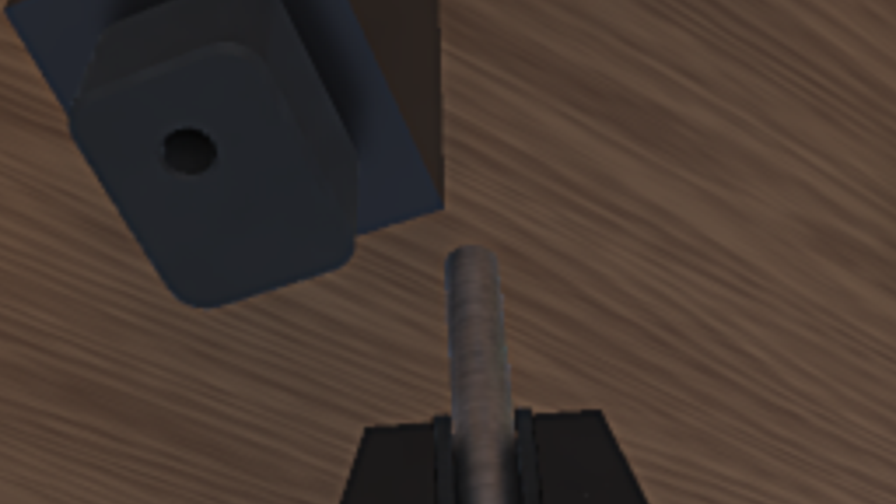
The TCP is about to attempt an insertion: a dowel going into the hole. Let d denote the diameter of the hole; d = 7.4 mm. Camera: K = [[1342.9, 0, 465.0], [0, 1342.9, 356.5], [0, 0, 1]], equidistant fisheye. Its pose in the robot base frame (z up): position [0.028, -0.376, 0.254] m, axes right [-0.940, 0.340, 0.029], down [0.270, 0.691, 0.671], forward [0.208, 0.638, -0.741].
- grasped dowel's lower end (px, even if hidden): (470, 261)
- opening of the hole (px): (188, 154)
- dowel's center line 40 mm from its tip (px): (488, 494)
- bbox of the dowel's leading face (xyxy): [451, 246, 490, 276]
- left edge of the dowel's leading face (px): (451, 259)
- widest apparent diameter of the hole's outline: 55 px
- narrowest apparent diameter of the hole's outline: 46 px
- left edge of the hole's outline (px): (161, 152)
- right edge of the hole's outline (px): (216, 156)
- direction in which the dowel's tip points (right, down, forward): [-0.05, -0.69, 0.72]
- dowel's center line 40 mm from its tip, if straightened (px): (482, 487)
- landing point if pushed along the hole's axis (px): (468, 221)
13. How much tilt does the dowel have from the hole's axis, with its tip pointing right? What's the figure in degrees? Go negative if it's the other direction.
-1
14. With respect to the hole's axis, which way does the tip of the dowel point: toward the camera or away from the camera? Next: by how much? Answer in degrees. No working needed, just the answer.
toward, 2°
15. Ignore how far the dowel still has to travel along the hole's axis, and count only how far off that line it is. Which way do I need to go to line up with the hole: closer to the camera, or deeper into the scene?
Closer to the camera.
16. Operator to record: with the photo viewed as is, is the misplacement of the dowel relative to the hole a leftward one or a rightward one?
Rightward
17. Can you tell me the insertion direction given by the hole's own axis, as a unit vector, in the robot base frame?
[0.00, 0.00, -1.00]
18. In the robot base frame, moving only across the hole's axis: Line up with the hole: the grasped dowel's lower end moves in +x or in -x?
+x
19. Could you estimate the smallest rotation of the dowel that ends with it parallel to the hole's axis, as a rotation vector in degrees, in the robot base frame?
[2, 0, 0]
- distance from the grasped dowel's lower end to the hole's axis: 39.0 mm
